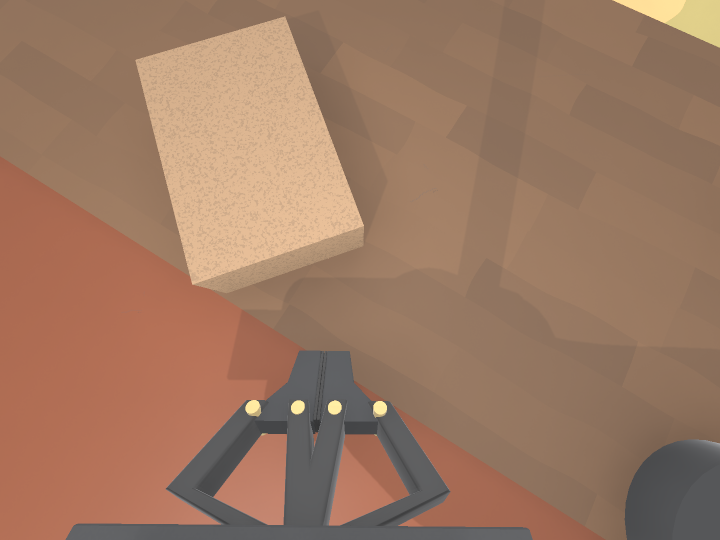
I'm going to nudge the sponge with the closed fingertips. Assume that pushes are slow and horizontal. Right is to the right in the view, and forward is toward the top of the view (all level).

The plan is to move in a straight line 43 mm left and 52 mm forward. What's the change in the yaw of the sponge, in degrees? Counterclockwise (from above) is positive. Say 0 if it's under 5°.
-16
